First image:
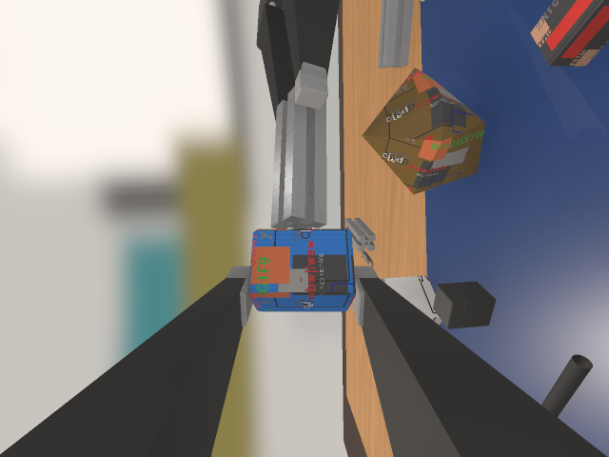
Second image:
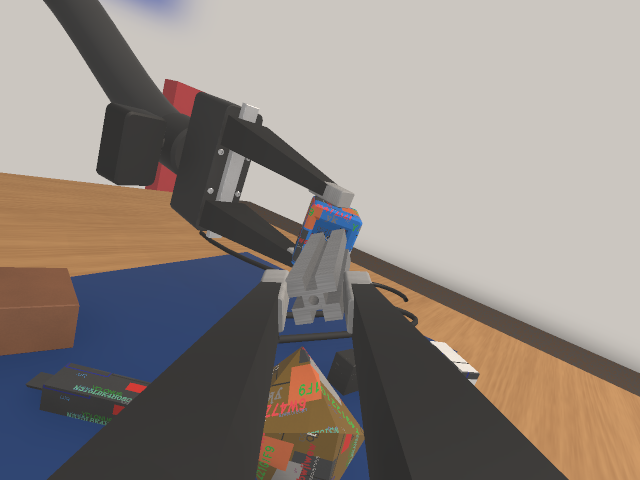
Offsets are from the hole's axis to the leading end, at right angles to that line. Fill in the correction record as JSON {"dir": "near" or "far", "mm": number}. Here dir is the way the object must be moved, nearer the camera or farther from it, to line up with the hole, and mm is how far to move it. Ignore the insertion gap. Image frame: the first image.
{"dir": "near", "mm": 3}
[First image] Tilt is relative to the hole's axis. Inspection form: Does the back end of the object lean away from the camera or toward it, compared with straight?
The back end leans 8° toward the camera.
